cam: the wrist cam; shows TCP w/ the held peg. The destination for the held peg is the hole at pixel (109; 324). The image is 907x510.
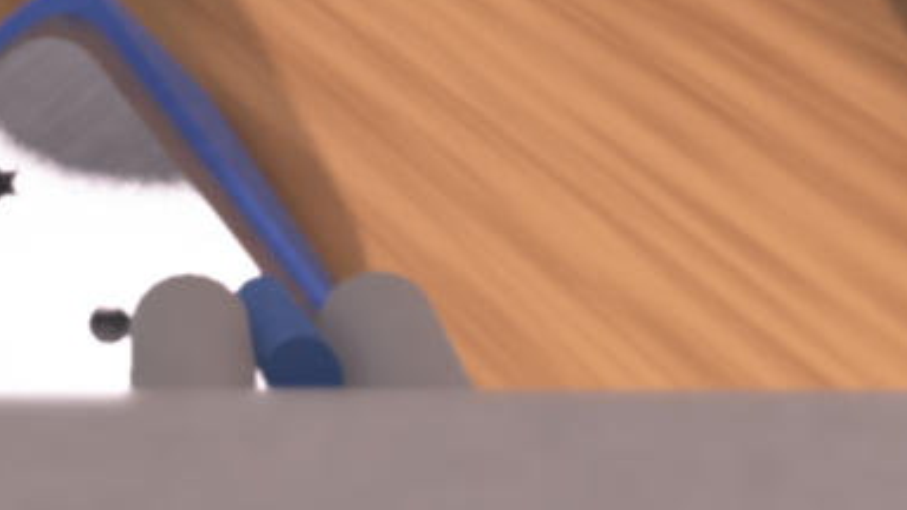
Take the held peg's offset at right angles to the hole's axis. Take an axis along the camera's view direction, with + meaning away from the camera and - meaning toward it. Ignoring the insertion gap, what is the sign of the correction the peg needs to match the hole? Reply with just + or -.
+

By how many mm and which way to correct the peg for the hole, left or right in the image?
17 mm left

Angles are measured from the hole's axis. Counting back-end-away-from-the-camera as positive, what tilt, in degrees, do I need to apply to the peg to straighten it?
12.2 degrees
